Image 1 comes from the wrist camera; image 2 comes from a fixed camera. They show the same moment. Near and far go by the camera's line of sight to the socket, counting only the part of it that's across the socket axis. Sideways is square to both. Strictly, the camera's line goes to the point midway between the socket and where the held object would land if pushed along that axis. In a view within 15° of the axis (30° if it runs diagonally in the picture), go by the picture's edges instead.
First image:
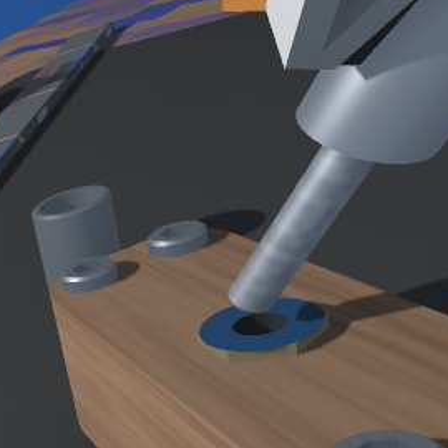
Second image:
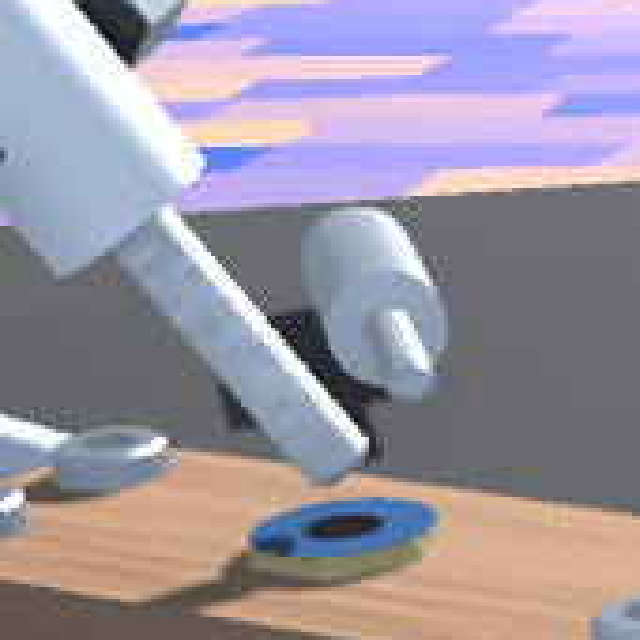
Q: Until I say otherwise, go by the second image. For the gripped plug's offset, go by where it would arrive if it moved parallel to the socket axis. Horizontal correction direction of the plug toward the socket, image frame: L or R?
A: L

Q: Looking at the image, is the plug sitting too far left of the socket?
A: No

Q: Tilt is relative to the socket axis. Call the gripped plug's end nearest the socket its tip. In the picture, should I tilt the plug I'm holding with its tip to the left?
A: Yes

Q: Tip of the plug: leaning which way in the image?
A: Right

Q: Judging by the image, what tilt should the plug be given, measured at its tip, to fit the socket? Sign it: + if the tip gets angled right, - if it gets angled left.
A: -31°

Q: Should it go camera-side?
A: Yes.

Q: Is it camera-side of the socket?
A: No.
